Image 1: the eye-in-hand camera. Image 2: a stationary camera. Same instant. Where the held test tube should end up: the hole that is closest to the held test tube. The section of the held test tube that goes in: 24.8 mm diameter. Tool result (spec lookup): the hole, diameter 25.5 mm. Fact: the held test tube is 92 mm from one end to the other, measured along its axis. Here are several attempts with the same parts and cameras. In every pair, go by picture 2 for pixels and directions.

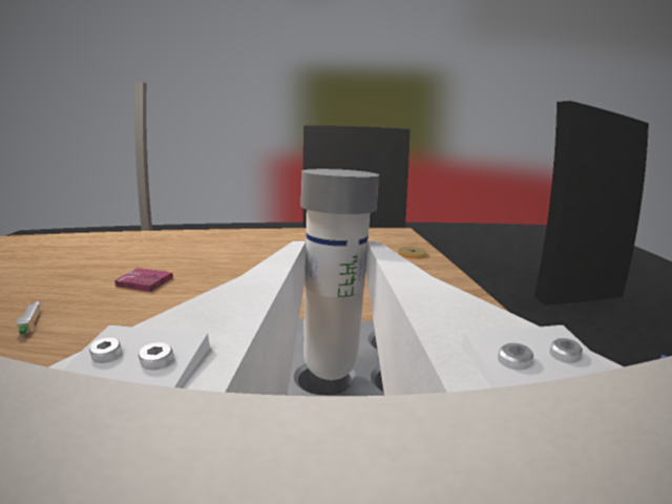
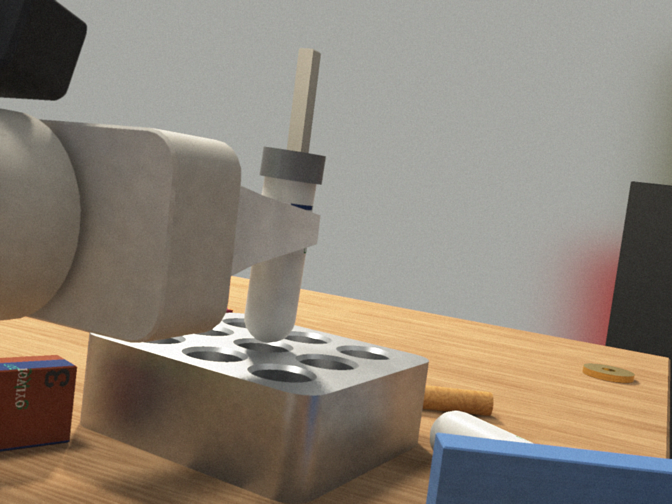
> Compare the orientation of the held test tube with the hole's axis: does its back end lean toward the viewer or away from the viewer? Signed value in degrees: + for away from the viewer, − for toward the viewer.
-1.1
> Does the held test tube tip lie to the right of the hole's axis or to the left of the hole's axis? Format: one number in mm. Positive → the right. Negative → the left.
1
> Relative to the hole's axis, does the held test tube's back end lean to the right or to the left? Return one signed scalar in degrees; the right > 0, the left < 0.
1.5
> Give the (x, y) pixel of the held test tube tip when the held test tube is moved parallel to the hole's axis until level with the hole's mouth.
[265, 346]

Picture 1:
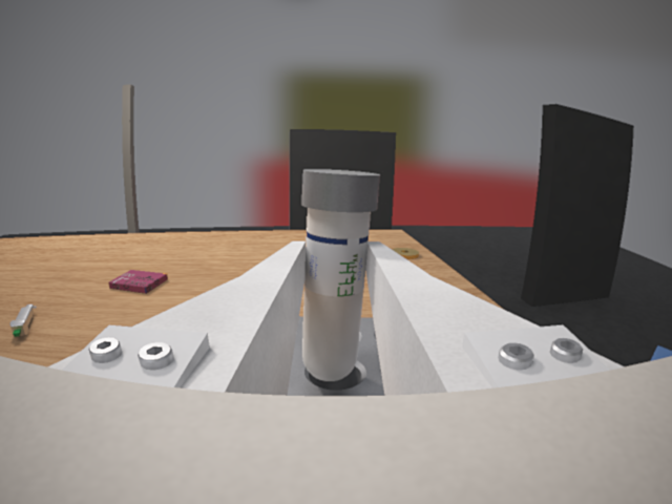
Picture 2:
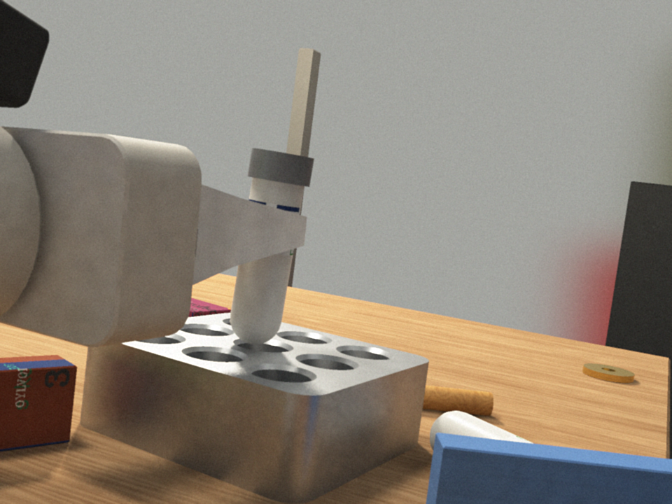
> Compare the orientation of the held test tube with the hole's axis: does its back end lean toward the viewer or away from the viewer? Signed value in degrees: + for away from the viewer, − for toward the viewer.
-0.5
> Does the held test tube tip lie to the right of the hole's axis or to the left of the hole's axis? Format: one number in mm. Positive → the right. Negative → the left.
-6
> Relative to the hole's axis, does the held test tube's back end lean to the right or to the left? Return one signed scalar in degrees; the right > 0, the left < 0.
2.4
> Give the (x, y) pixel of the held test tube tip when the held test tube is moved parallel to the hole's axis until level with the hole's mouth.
[251, 344]

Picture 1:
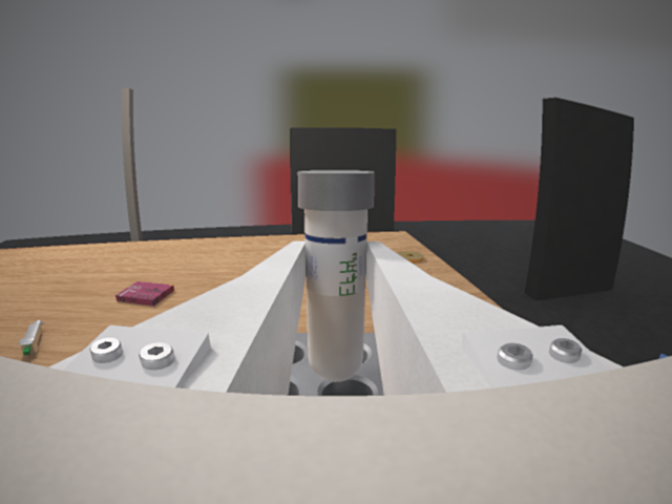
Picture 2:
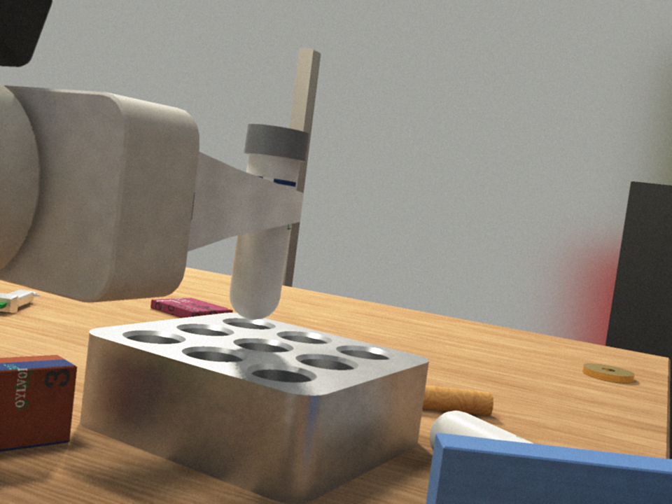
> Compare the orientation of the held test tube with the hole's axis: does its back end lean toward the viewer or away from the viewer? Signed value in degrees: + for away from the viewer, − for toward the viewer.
1.7
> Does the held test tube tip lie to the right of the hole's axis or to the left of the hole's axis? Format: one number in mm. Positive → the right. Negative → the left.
-7
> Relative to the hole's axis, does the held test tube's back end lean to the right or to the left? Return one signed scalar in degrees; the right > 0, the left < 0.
1.3
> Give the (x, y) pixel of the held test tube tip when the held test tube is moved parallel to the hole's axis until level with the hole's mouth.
[248, 343]

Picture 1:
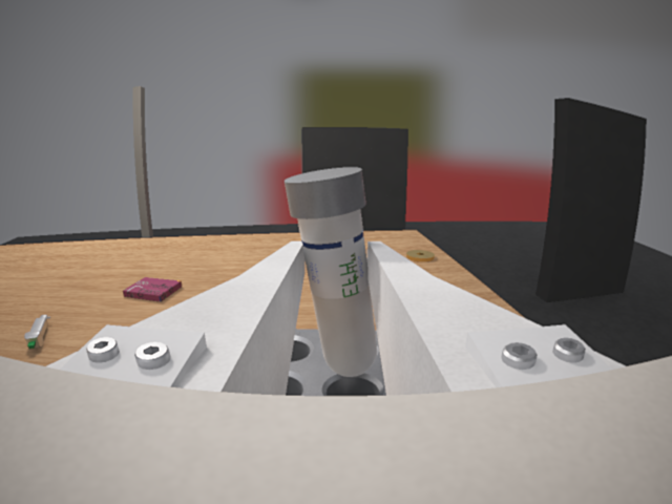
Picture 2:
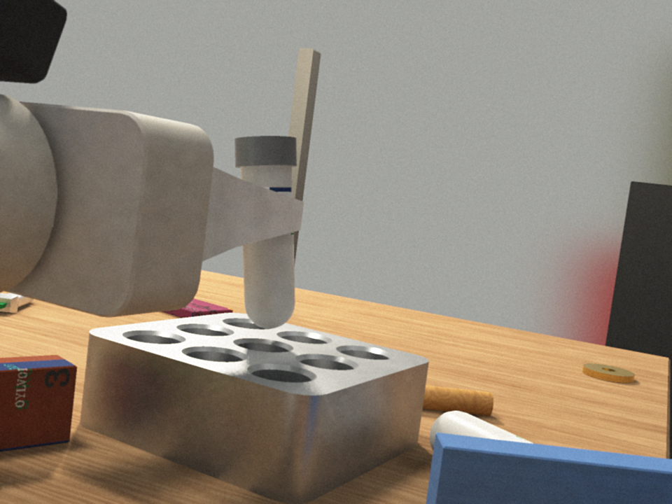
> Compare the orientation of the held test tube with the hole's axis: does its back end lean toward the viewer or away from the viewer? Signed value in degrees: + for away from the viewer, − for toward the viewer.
2.1
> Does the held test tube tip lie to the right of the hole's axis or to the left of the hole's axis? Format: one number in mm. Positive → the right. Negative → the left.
2
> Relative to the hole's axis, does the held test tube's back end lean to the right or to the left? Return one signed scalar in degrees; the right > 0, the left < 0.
-8.4
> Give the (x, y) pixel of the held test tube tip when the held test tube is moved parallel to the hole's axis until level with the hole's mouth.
[268, 343]
